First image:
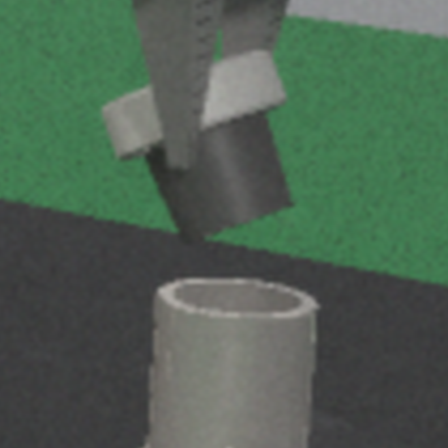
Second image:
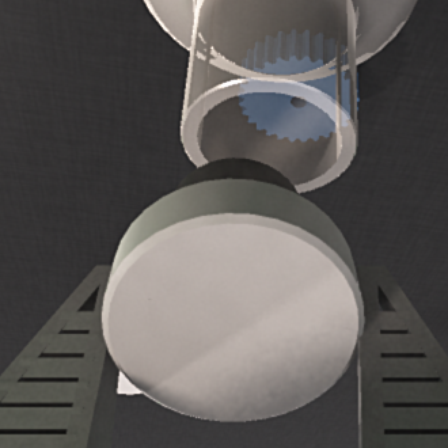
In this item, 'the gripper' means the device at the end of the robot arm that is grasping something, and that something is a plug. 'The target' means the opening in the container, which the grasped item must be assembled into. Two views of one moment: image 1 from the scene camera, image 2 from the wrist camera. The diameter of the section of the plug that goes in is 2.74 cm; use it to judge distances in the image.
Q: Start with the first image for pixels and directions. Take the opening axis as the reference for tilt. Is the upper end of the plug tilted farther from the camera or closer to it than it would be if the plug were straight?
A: farther
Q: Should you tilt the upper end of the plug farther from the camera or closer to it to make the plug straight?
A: closer
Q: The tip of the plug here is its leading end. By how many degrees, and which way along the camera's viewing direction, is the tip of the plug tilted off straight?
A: 13.4° toward the camera
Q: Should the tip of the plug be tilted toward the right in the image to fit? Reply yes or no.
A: no
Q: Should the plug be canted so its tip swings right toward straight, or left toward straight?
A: Left
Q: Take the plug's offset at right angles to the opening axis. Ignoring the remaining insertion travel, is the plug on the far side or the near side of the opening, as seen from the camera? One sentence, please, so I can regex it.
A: It is on the near side.
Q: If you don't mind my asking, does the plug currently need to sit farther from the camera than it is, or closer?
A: farther
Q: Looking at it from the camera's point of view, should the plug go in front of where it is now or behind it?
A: behind
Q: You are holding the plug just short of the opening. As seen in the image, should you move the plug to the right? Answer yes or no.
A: Yes
